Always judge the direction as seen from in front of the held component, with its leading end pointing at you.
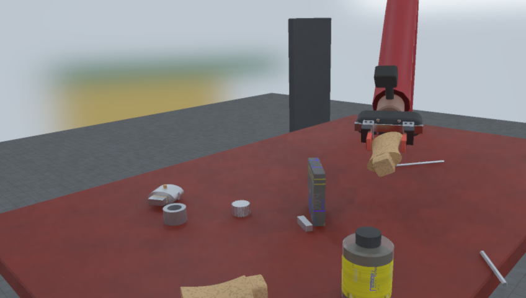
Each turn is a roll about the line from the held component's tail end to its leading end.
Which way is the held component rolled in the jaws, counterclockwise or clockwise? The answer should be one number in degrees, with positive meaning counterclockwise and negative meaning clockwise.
26.3
